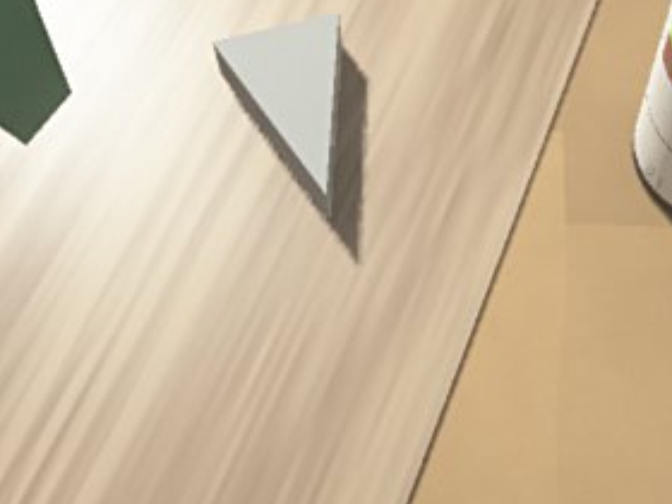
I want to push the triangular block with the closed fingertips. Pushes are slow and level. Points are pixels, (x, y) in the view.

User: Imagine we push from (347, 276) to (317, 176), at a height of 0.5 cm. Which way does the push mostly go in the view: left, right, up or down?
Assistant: up

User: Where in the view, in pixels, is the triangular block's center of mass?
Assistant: (294, 94)

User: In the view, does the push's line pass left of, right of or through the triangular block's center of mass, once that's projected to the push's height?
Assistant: Through it

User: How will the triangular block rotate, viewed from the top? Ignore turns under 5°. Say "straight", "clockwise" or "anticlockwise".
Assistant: straight
